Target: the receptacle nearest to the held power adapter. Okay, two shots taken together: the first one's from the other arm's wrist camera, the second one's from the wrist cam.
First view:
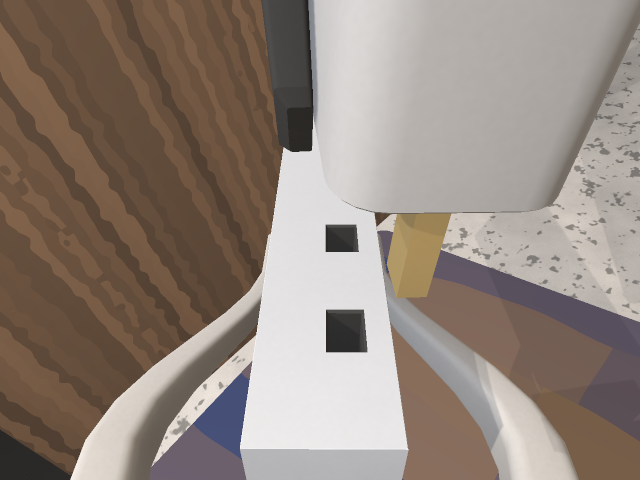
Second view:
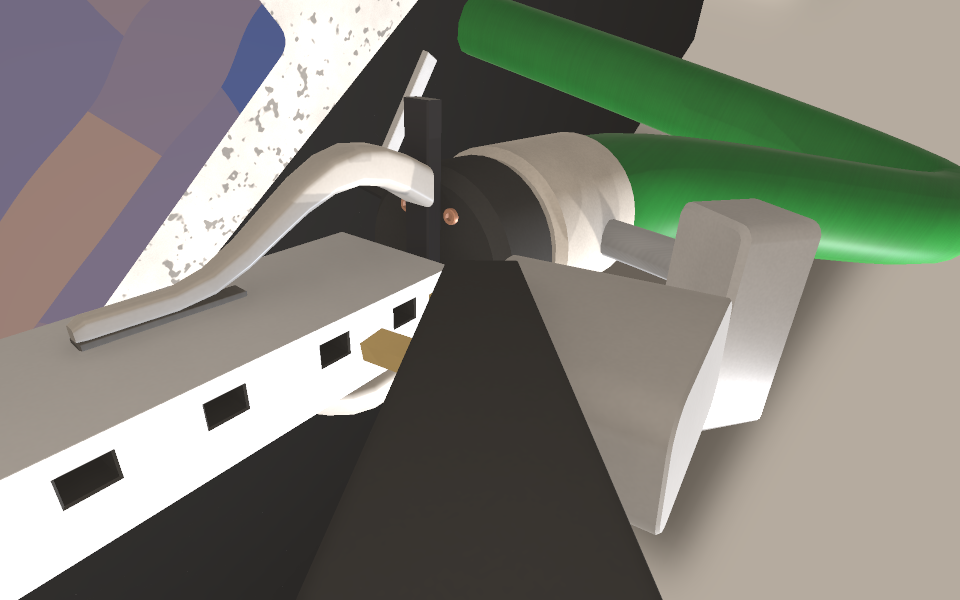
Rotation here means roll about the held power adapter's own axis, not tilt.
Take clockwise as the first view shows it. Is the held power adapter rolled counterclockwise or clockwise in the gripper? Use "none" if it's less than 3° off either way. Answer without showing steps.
none

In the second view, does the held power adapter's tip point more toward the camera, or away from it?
away

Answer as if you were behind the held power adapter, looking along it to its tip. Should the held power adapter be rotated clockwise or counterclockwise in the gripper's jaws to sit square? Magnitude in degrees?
clockwise, 1.9°
